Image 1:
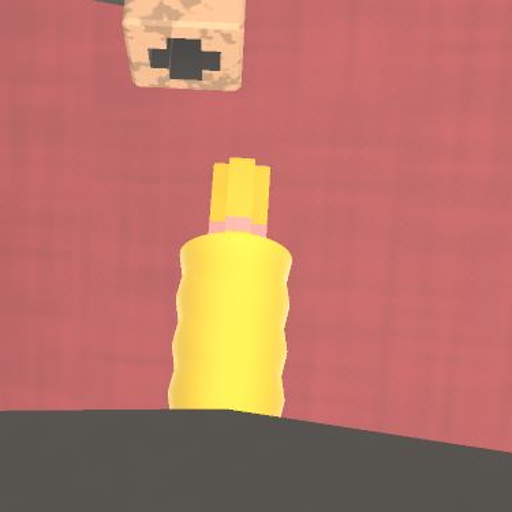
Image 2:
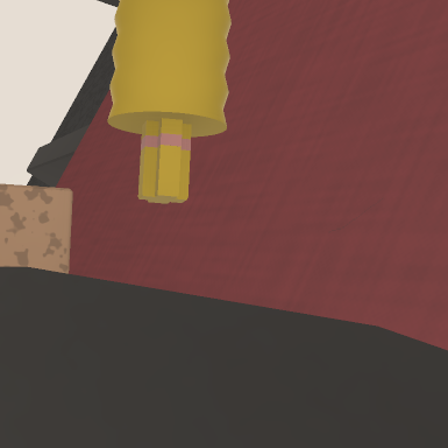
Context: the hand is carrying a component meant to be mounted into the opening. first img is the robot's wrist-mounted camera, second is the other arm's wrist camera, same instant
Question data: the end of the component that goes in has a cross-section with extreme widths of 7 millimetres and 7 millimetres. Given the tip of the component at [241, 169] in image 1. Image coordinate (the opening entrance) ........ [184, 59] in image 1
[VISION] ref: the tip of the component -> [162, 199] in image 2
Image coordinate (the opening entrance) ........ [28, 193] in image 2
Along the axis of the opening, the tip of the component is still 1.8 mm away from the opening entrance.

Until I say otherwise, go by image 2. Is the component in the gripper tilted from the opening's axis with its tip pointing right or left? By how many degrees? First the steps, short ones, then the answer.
Tip at [162, 199]
30 mm back along its center line: [172, 14]
If it were straight, that would be at [168, 15]
The difference has a component of 4.3 px right
At about 6.36 px/mm, that's 4.3 / 6.36 = 0.7 mm
Its rear end leans asin(0.7 / 30) = 1° that way, so its tip points left
=> 1° left
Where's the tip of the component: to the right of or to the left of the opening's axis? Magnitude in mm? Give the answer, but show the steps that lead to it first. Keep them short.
Tip at [162, 199], opening at [28, 193]
Gap along the axis ≈ 1.8 mm
Pushed straight in, it lands at [162, 210]
Its miss has a component of 134.2 px right
Scale that way ≈ 6.81 px/mm
Offset = 134.2 / 6.81 = 19.7 mm
=> 19.7 mm right
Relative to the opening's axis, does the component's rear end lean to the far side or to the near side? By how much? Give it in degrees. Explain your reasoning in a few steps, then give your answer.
Tip at [162, 199]
30 mm back along its center line: [172, 14]
If it were straight, that would be at [168, 15]
The difference has a component of 1.3 px to the near side
At about 2.86 px/mm, that's 1.3 / 2.86 = 0.5 mm
Its rear end leans asin(0.5 / 30) = 1° that way, so its tip points to the far side
=> 1° to the near side
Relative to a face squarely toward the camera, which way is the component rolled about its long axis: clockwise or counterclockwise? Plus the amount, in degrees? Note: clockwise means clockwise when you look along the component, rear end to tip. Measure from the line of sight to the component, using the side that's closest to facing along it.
13° counterclockwise
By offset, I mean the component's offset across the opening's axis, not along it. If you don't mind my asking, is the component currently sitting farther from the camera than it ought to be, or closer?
farther
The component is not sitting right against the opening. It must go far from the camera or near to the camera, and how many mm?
Near to the camera, by 9.3 mm.
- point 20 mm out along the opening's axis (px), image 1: [171, 245]
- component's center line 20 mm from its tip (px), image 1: [231, 324]
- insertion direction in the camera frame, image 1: [0.05, -0.97, 0.25]
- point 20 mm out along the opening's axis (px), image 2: [37, 60]
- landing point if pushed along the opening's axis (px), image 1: [242, 156]
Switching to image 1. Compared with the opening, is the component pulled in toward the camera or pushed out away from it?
Pushed out
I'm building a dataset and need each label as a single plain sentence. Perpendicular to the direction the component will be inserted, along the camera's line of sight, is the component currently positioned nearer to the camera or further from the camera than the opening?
It is positioned further from the camera.
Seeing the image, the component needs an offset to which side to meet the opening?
The left
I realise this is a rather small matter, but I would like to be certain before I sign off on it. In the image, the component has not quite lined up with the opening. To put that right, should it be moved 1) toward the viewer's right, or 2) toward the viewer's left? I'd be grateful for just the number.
2
